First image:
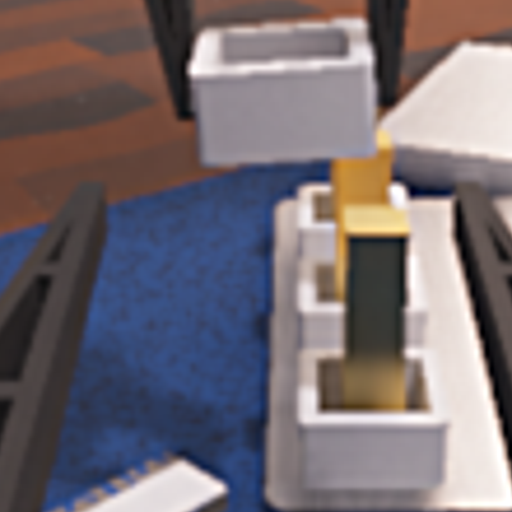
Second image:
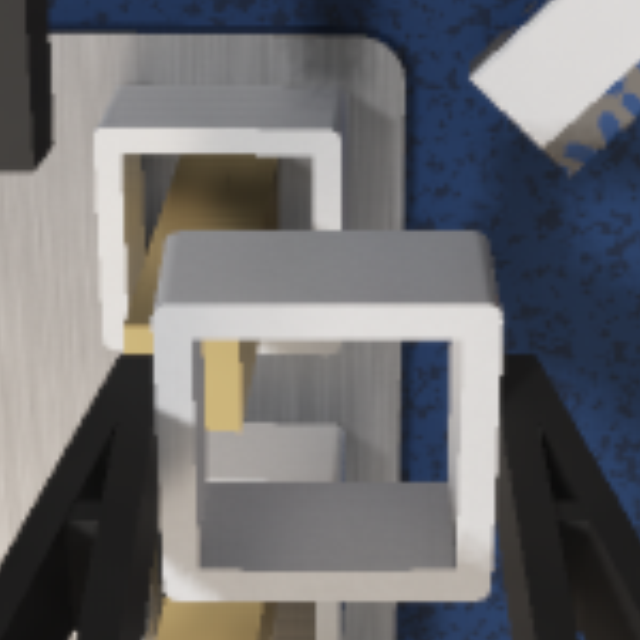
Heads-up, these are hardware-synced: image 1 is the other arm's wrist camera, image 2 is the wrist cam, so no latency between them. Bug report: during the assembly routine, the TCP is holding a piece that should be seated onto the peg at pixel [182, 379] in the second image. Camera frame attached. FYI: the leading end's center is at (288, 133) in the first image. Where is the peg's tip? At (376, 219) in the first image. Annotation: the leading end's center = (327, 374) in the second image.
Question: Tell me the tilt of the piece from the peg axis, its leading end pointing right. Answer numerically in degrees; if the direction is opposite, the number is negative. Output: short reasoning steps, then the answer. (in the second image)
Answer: Leading end at (327, 374)
10 mm back along its center line: (327, 428)
If it were straight, that would be at (320, 428)
The difference has a component of 7.0 px right
At about 11.99 px/mm, that's 7.0 / 11.99 = 0.6 mm
Its tail end leans asin(0.6 / 10) = 3° that way, so its leading end points left
Answer: -3

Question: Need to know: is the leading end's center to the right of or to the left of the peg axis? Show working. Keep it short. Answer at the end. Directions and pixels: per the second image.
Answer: Leading end at (327, 374), peg at (182, 379)
Gap along the axis ≈ 20.4 mm
Pushed straight on, it lands at (339, 280)
Its miss has a component of 134.4 px right
Scale that way ≈ 10.27 px/mm
Offset = 134.4 / 10.27 = 13.1 mm
Answer: right

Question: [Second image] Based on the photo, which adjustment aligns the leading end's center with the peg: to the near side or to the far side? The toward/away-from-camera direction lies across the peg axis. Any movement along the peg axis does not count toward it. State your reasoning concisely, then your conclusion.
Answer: The second image: leading end at (327, 374), peg at (182, 379)
The first image: leading end at (288, 133), peg at (376, 219)
Let g be the gap along the axis, d the offset away from the second image's camera, and s the offset to the right in the second image
s ≈ 13.1 mm
In the second image it looks -3.6 mm out along the axis: 0.46 g + 0.88 d - 0.06 s = -3.6
In the first image it looks 14.0 mm out along the axis: 0.92 g + 0.39 d + 0.05 s = 14.0
Solving: g = 20.4 mm, d = -13.8 mm
Answer: far side

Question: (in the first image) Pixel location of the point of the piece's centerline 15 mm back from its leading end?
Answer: (282, 45)

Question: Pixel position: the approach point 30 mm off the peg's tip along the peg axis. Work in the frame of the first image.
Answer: (379, 58)

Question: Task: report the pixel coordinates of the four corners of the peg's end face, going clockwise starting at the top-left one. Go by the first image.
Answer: (343, 207), (405, 207), (411, 232), (345, 233)

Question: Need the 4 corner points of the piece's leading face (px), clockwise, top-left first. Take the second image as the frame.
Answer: (164, 229), (490, 229), (479, 510), (175, 510)

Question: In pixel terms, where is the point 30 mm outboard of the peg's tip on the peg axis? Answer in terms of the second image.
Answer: (142, 534)

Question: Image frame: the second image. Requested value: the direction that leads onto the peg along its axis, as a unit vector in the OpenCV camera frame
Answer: [0.06, -0.48, 0.88]

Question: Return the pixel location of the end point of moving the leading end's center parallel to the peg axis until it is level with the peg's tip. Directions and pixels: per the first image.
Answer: (290, 246)
